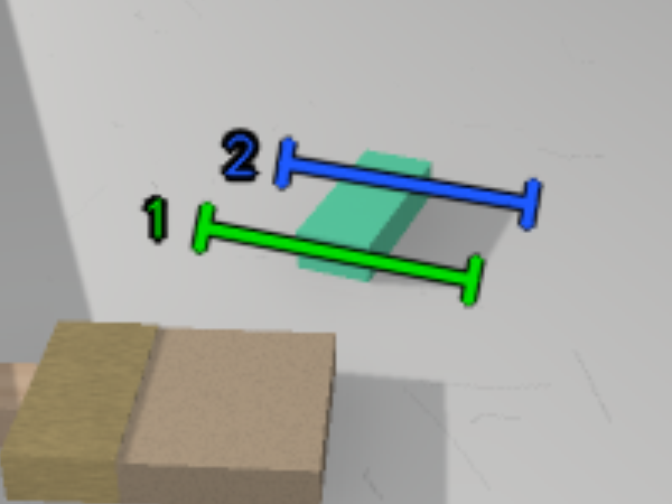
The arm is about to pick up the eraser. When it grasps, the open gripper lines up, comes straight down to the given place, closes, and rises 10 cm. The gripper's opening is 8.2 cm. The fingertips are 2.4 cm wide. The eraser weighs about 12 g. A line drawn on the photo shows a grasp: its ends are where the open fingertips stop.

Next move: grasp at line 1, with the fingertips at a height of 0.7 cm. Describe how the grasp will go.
It's held firmly, and lifts cleanly.
